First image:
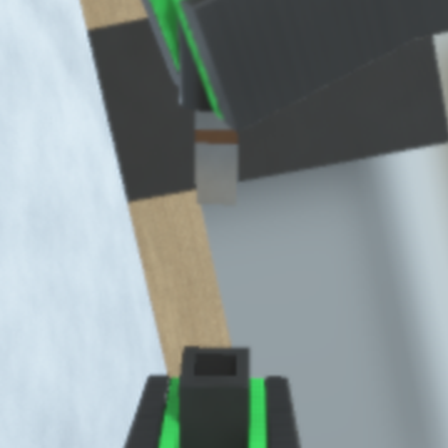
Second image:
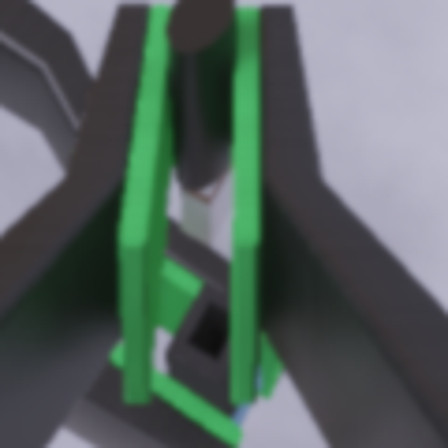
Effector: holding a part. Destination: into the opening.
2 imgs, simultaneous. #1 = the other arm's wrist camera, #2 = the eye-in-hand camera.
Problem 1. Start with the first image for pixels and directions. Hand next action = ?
It's lined up and straight, so guide it straight in.
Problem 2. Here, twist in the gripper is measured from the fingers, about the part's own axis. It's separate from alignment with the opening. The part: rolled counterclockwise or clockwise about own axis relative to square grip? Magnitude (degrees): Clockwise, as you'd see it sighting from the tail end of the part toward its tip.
clockwise, 28.4°
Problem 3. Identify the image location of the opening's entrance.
[215, 364]
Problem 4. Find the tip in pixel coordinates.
[217, 197]
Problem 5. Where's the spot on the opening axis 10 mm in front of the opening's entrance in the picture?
[215, 309]
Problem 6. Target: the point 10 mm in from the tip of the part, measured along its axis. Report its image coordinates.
[216, 132]
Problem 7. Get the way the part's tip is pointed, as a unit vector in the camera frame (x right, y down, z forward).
[-0.02, 0.93, 0.37]
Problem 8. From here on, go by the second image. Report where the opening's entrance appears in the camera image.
[213, 330]
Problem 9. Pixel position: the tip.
[208, 219]
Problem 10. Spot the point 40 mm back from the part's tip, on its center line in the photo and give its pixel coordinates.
[201, 13]
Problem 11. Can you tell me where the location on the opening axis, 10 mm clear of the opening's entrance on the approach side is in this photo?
[212, 293]
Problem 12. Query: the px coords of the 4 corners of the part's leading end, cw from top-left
[205, 192], [234, 208], [211, 247], [182, 231]
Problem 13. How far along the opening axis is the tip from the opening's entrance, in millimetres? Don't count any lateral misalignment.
28.8 mm
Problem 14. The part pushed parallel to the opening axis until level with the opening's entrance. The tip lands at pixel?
[212, 332]
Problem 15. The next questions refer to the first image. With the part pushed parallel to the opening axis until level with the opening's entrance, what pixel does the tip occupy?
[217, 364]
